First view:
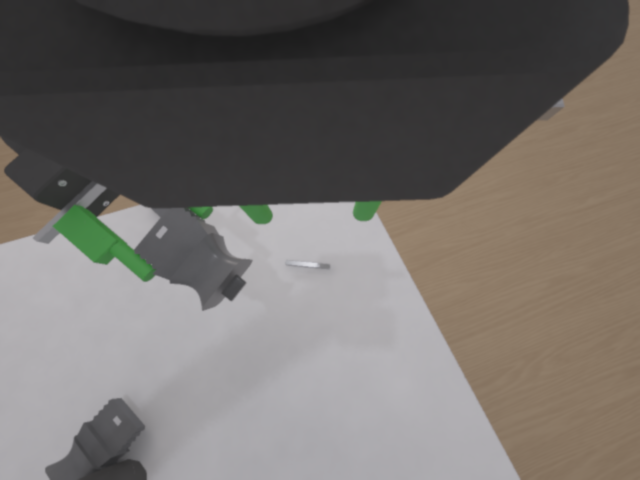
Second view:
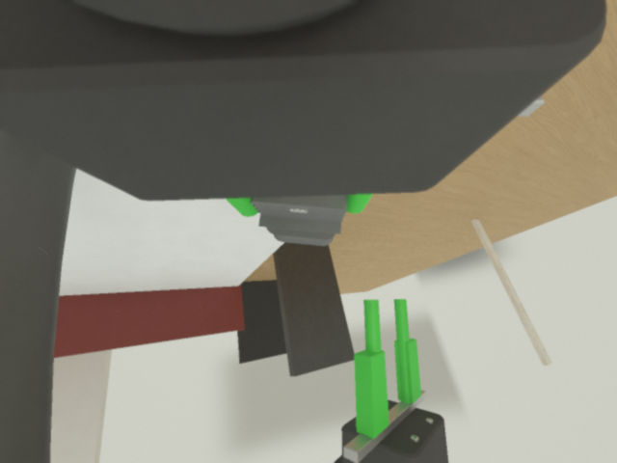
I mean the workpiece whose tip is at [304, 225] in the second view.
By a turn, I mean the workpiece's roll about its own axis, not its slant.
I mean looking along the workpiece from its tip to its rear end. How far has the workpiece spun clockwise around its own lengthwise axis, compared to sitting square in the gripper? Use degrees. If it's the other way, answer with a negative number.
-7
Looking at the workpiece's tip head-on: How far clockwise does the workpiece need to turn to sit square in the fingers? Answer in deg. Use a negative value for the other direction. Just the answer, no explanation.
7
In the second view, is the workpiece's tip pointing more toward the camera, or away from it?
Away
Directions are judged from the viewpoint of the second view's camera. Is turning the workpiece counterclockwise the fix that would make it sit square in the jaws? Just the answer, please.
Yes
